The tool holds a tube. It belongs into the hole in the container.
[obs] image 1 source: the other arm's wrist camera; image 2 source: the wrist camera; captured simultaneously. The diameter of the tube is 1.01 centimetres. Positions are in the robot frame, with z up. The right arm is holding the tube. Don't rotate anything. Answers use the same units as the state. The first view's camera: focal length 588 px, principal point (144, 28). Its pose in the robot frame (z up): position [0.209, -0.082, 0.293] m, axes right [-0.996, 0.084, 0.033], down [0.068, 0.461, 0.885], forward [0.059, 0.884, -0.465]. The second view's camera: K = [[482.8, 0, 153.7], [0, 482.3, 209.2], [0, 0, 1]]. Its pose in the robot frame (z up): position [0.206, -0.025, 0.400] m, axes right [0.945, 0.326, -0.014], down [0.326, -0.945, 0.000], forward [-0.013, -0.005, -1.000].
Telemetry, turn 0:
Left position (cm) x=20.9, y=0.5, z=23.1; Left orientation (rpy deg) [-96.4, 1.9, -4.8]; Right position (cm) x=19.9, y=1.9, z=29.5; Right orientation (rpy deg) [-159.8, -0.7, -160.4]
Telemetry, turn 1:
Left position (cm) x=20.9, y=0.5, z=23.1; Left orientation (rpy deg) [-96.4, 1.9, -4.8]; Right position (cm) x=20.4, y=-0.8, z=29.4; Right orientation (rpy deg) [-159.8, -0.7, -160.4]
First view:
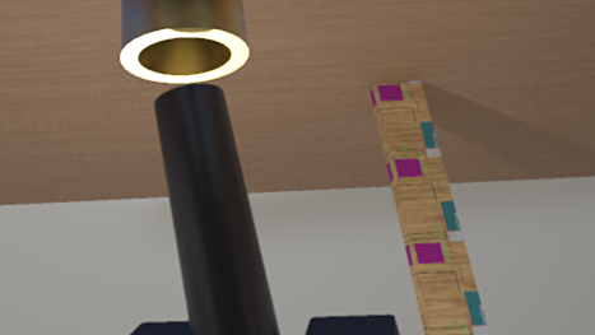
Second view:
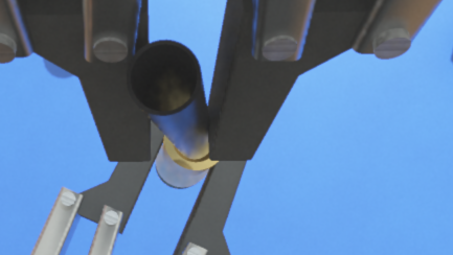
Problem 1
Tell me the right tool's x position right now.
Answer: 20.4 cm
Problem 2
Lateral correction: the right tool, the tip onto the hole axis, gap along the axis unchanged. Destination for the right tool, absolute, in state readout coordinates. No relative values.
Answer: x=20.4, y=-0.6, z=29.4
